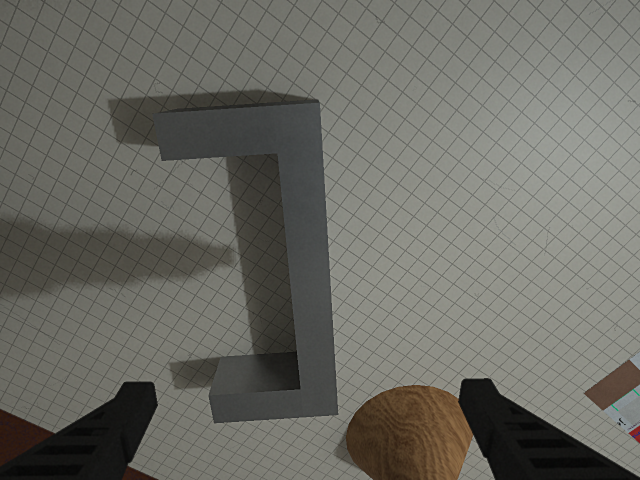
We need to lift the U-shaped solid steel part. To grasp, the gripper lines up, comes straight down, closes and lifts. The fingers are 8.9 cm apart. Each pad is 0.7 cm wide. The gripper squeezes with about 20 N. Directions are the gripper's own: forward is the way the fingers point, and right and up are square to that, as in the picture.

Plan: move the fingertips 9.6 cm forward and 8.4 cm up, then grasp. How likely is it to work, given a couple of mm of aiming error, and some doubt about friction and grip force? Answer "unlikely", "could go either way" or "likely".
unlikely
